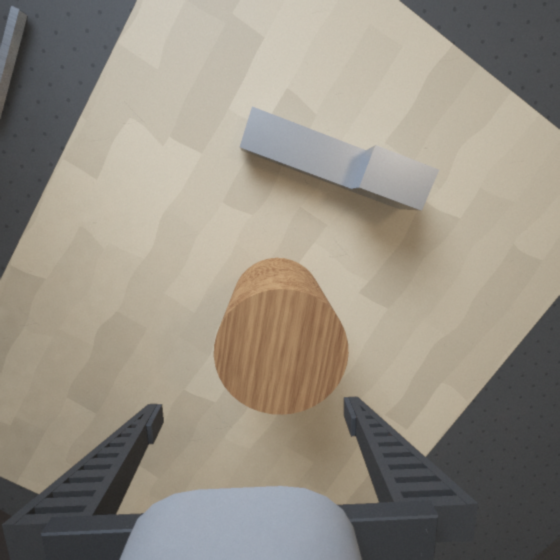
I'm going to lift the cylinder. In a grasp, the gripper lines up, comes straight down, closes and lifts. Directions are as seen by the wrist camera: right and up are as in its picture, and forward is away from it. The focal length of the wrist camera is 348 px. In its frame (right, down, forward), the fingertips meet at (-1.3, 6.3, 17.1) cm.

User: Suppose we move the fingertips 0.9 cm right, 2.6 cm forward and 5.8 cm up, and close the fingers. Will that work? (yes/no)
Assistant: no

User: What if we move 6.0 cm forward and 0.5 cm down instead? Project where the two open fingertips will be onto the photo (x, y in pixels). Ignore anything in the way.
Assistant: (194, 385) and (326, 381)

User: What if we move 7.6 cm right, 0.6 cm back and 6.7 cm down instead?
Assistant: (320, 558) and (503, 549)

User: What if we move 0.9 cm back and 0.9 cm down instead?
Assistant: (156, 440) and (346, 432)

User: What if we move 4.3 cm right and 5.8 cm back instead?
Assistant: (238, 481) and (507, 469)

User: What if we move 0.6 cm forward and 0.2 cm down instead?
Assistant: (167, 412) and (341, 405)

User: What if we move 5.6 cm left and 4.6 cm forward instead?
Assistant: (97, 384) and (240, 379)

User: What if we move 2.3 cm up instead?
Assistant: (163, 366) and (343, 360)

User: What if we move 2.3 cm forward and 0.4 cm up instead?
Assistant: (176, 389) and (334, 384)
